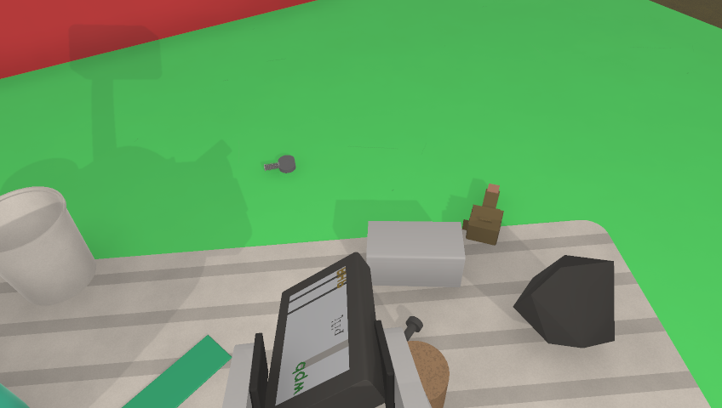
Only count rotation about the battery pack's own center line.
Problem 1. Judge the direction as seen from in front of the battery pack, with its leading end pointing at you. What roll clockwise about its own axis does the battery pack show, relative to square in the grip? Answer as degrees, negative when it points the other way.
+30
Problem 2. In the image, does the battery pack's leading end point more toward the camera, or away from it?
Away
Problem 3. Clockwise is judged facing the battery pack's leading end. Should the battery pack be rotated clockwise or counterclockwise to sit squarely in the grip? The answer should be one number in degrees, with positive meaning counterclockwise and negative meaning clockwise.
+30
